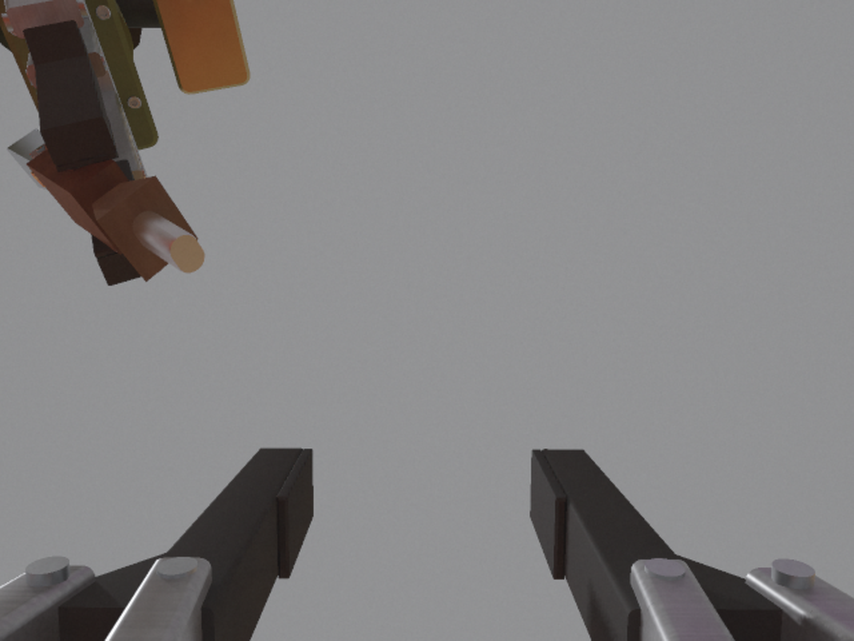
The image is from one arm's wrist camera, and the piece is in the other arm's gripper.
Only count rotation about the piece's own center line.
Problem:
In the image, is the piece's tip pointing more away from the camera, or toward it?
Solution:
Toward

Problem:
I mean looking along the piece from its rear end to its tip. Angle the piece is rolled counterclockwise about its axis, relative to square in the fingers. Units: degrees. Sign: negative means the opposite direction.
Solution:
-14.5
